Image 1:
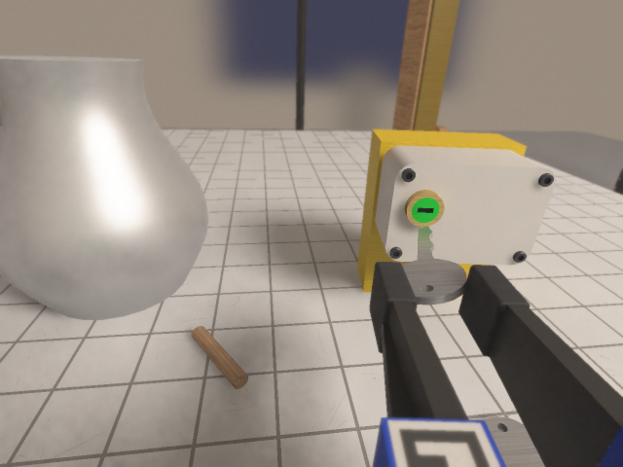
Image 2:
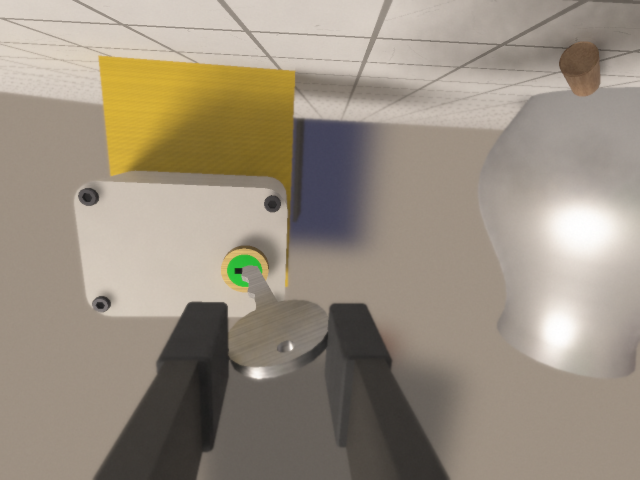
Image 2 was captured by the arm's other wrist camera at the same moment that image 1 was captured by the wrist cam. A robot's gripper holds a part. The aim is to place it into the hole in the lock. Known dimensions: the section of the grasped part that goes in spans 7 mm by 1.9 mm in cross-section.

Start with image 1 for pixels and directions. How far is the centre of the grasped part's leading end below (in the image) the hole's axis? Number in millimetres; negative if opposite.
4.7
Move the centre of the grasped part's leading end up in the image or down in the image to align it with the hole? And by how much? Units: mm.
Up, 4.7 mm
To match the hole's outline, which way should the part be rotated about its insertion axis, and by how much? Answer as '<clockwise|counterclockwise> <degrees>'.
clockwise 15
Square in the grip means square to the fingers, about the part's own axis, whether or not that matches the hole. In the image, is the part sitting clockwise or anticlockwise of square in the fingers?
anticlockwise
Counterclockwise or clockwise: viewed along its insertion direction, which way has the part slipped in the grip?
It has slipped counterclockwise in the grip.
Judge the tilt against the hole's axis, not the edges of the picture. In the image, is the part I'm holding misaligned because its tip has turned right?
Yes
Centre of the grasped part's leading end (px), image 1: (426, 228)
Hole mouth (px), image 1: (425, 210)
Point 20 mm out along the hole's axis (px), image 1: (438, 229)
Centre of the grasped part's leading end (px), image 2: (246, 268)
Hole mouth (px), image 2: (244, 270)
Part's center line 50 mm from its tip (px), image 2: (286, 350)
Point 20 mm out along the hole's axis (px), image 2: (238, 293)
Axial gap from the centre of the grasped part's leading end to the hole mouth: 10.0 mm
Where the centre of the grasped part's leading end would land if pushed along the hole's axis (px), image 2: (249, 258)
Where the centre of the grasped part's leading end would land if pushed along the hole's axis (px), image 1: (420, 219)
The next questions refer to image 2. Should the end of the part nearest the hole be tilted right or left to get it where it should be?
right
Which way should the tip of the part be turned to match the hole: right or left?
Right
